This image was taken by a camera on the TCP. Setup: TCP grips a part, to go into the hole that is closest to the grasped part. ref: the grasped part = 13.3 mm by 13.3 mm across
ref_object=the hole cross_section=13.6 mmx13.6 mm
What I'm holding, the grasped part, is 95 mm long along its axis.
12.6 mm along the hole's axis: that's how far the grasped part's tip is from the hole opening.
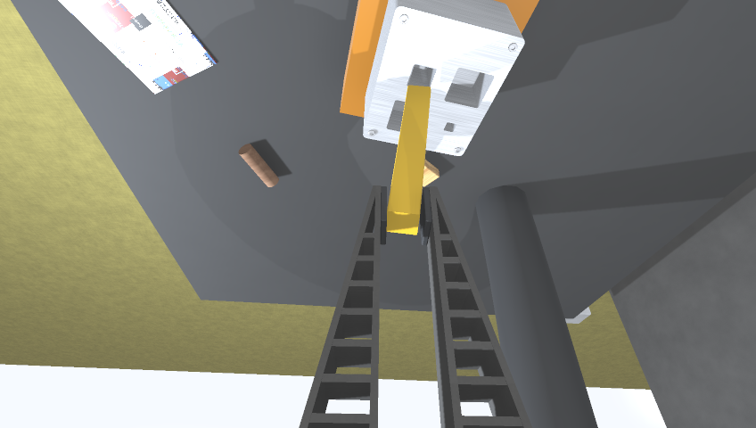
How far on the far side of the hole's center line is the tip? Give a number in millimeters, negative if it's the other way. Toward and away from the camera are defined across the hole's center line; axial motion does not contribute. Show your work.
Tip at (418, 96), hole at (422, 78)
Gap along the axis ≈ 12.6 mm
Pushed straight in, it lands at (417, 84)
Its miss has a component of 5.5 px farther from the camera
Scale that way ≈ 1.52 px/mm
Offset = 5.5 / 1.52 = 3.6 mm
Final answer: 3.6
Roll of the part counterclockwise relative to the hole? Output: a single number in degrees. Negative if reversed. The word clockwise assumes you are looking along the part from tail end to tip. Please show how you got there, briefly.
Across its tip, its midline runs from (406, 95) to (430, 97)
Matched to the hole, that would run from (407, 93) to (429, 99)
So it's rolled about 13° counterclockwise
Final answer: 13
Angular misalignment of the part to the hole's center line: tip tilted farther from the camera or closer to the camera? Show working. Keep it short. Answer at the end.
If it were straight, the part would be seen about 34° from end-on
It's seen about 31° from end-on
Its tail end leans 34 - 31 = 3° closer to the camera, so its tip points farther from the camera
Final answer: farther
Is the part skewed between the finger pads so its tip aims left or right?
right
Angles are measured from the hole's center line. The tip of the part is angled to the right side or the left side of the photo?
It is angled to the right side.
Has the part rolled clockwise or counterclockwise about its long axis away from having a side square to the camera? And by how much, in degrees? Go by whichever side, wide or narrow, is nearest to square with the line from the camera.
counterclockwise, 1°
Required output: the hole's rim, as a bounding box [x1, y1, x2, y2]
[407, 64, 437, 90]
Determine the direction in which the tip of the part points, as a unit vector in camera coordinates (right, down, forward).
[0.14, -0.75, 0.64]
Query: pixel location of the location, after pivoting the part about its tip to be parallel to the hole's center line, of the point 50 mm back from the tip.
(424, 154)
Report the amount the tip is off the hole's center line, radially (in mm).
4.9 mm
